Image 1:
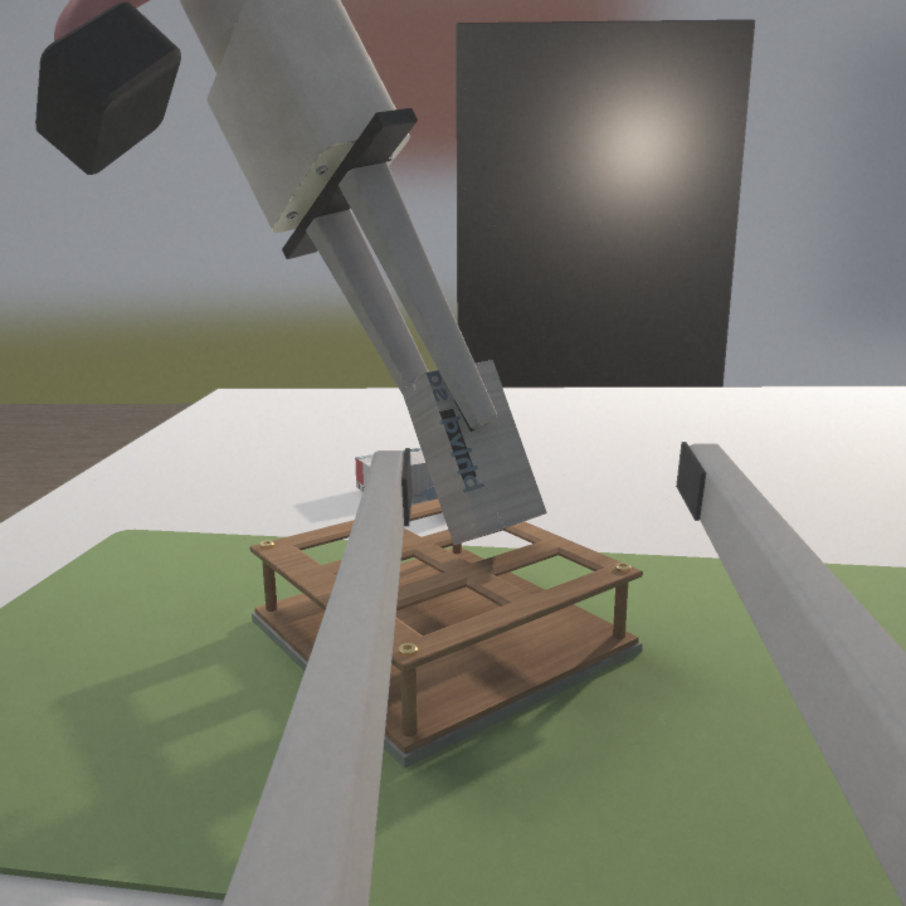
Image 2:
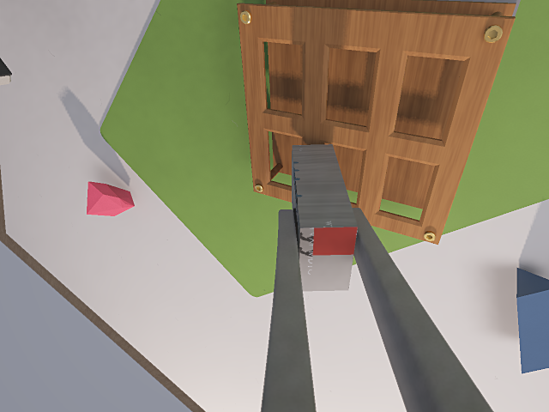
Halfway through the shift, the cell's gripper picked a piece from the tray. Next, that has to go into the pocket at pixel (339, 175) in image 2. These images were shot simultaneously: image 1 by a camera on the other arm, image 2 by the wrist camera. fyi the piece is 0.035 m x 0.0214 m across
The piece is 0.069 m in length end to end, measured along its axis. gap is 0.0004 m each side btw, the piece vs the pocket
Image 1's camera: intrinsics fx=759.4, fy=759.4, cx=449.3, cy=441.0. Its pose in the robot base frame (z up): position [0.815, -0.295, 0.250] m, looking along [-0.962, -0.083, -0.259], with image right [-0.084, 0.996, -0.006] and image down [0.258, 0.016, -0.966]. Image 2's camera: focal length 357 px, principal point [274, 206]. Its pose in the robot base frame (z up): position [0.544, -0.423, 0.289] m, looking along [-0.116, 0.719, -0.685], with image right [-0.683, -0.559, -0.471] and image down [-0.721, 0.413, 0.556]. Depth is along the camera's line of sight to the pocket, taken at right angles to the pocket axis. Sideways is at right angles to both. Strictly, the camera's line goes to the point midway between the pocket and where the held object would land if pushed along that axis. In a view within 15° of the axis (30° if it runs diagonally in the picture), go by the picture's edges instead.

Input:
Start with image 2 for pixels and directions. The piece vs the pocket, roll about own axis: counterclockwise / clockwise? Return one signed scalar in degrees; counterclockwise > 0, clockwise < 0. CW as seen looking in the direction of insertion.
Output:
0
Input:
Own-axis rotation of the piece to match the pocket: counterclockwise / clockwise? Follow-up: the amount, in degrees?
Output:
0°
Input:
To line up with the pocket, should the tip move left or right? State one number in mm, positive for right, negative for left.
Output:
13.7
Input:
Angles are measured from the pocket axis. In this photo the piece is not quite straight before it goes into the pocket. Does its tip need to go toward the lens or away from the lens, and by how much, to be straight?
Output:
Toward the lens, 16°
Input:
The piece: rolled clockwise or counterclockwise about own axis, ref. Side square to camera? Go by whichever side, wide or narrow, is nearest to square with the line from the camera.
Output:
clockwise
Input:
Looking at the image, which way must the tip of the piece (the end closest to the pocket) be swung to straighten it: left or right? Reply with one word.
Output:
right
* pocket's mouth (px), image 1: [488, 541]
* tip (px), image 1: [500, 529]
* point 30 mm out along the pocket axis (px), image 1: [489, 475]
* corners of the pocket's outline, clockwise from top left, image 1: [439, 543], [503, 525], [536, 540], [472, 560]
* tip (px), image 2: [310, 173]
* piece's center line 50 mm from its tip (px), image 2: [320, 231]
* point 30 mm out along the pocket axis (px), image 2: [319, 205]
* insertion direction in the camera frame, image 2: [0.47, -0.56, 0.68]
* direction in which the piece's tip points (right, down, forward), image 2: [0.00, -0.58, 0.81]
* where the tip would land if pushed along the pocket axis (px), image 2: [318, 164]
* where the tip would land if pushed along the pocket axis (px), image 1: [500, 554]
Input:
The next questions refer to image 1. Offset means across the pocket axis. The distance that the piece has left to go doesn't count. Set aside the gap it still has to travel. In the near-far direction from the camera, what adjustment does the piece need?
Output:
Move it farther from the camera.
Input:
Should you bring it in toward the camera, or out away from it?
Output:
Out away from it
